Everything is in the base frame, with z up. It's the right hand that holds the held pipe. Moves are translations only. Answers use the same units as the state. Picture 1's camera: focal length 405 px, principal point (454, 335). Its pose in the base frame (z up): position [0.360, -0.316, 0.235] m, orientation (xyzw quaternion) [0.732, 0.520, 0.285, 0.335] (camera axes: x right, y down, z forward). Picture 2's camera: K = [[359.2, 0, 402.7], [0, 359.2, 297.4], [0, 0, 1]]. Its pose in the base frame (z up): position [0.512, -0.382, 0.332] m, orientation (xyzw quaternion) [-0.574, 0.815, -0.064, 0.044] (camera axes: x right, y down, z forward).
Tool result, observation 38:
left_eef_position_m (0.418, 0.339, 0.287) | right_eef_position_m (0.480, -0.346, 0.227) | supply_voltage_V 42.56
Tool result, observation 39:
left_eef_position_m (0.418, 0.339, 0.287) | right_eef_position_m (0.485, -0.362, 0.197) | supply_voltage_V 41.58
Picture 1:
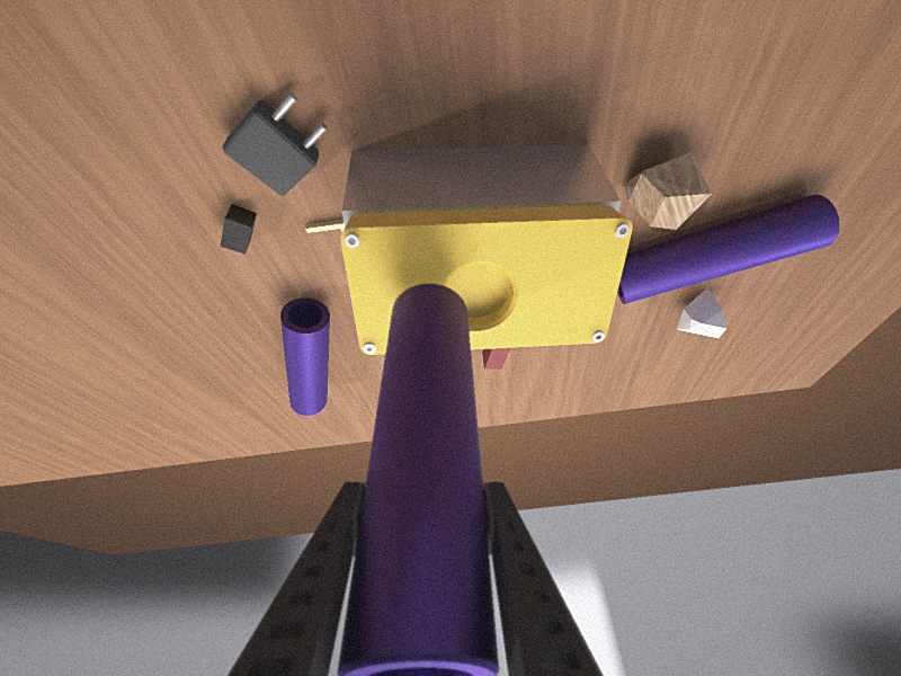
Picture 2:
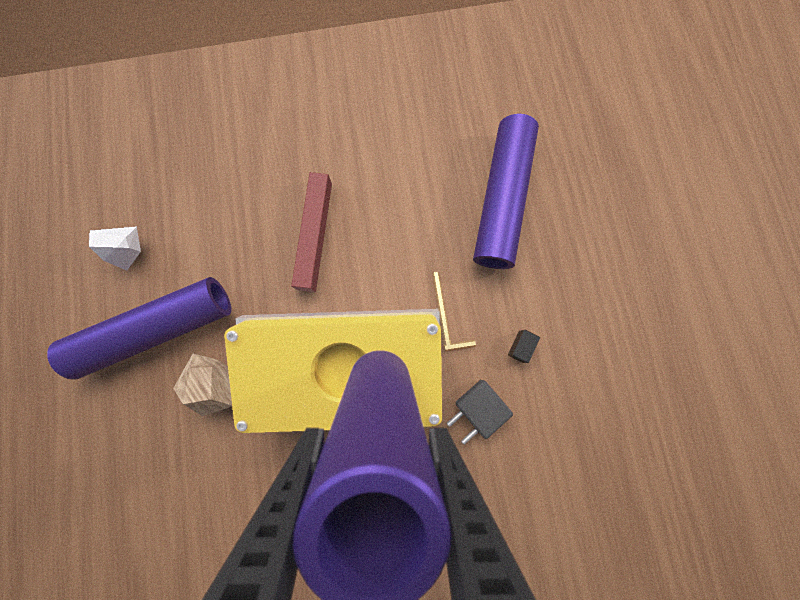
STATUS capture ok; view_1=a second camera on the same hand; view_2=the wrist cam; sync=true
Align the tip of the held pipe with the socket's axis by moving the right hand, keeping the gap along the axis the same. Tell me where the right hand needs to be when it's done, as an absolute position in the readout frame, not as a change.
(0.493, -0.338, 0.197)
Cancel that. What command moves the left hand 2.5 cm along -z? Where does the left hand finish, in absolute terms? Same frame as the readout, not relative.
(0.418, 0.339, 0.262)
